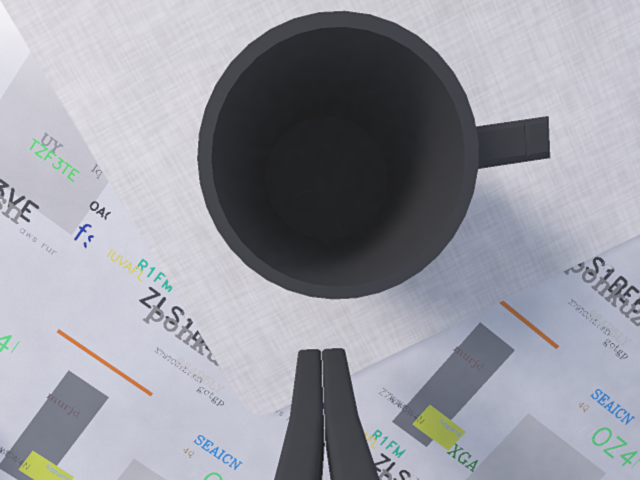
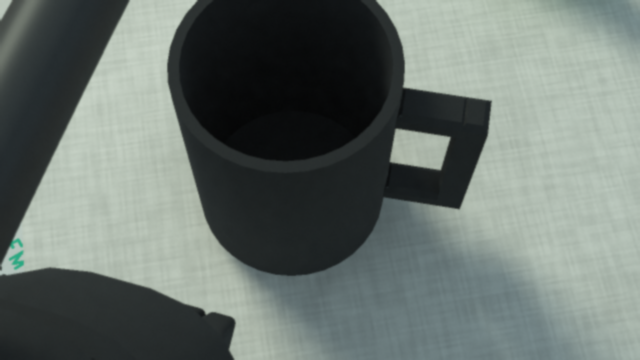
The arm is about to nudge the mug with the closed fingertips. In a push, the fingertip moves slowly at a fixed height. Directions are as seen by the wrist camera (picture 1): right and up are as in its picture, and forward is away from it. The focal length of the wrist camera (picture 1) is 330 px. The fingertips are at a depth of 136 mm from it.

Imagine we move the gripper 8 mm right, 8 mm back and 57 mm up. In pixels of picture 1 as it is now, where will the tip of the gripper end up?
(342, 227)

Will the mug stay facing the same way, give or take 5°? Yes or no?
Yes

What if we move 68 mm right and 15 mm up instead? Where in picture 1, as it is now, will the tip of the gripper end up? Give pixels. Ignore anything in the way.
(488, 331)

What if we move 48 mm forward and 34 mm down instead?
(321, 394)

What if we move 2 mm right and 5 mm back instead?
(326, 371)

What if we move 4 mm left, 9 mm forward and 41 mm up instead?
(313, 265)
